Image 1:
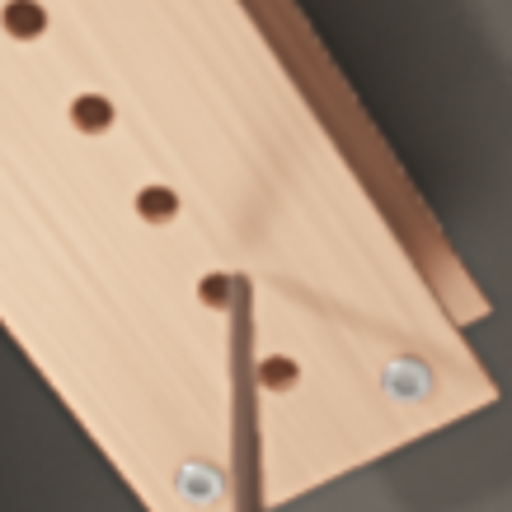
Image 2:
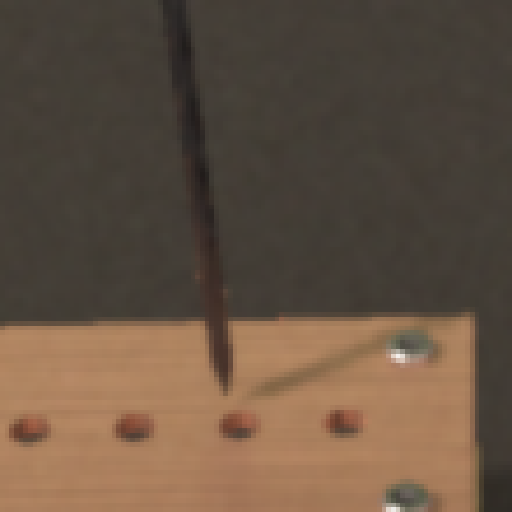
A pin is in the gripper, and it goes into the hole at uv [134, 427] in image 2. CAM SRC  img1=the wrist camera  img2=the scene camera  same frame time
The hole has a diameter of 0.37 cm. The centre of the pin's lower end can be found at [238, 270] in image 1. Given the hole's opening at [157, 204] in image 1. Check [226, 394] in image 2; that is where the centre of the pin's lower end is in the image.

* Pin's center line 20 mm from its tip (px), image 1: [243, 371]
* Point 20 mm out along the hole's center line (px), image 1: [123, 328]
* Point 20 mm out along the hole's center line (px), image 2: [114, 238]
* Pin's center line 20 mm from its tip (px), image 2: [198, 188]
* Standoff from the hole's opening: 1 mm
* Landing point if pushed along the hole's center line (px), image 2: [227, 404]
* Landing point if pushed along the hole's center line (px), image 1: [240, 264]

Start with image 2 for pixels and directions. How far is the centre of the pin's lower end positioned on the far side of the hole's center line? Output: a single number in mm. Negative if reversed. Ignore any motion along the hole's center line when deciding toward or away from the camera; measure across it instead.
2

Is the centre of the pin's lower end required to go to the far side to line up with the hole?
No

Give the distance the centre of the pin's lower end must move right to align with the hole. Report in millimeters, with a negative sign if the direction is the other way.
-8

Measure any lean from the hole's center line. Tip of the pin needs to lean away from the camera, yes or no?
Yes

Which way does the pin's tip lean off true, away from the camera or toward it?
Toward

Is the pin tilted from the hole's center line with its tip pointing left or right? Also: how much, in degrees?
2° right

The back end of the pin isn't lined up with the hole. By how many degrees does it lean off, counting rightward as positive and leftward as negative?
-2°

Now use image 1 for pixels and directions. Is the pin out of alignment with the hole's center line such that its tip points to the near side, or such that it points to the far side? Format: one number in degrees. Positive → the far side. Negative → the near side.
8

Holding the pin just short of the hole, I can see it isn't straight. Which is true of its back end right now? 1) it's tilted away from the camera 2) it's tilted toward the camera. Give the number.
2

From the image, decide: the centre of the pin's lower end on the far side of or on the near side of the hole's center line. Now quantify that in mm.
4 mm to the far side

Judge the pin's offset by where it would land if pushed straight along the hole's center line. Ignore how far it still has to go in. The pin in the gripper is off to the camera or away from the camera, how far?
Away from the camera, 4 mm.
